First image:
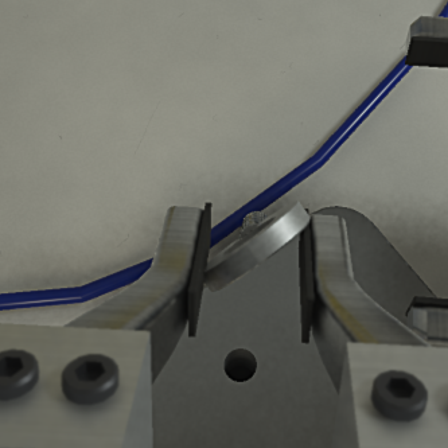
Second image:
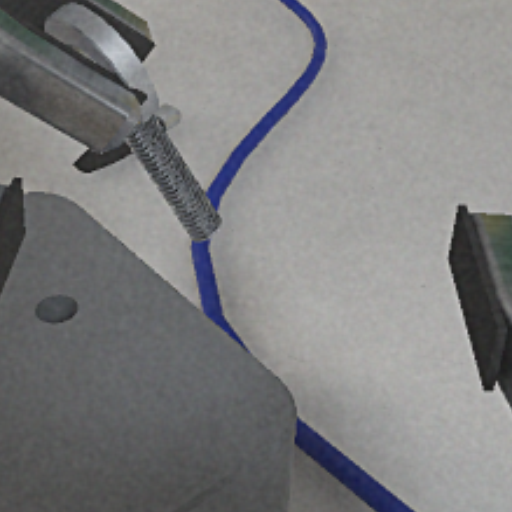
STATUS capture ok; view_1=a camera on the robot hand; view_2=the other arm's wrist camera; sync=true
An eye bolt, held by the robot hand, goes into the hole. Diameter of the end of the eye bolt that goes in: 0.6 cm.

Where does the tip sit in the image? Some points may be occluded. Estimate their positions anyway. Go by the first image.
(256, 224)
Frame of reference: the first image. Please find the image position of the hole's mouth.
(240, 365)
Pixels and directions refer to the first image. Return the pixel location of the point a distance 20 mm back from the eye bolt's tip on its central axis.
(255, 236)
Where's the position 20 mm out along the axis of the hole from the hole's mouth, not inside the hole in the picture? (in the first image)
(240, 342)
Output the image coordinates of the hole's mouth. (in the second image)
(56, 308)
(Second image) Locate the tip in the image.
(207, 229)
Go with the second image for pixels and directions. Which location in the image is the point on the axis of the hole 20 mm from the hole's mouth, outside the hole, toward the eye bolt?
(48, 212)
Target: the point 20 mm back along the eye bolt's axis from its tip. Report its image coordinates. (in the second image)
(144, 134)
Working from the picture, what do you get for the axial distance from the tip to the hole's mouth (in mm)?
18.5
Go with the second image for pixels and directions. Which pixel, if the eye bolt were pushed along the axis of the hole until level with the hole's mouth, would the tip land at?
(205, 317)
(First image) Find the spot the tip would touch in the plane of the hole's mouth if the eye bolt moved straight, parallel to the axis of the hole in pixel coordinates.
(254, 255)
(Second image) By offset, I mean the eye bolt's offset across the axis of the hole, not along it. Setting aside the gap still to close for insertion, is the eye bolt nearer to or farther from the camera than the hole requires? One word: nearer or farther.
nearer
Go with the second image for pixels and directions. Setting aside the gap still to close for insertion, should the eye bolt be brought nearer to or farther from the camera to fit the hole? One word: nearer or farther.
farther
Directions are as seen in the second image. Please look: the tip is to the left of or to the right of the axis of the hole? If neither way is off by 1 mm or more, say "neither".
Right
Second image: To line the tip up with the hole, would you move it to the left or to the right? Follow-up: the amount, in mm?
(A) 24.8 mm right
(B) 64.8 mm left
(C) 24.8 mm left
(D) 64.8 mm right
C
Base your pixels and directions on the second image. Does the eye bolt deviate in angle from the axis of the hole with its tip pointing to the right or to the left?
Right
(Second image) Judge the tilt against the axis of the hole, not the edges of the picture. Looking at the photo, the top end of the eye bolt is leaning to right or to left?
left
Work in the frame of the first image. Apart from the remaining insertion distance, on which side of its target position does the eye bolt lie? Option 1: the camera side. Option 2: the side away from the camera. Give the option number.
2
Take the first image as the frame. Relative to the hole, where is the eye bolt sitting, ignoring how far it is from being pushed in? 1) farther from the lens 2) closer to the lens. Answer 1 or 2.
1
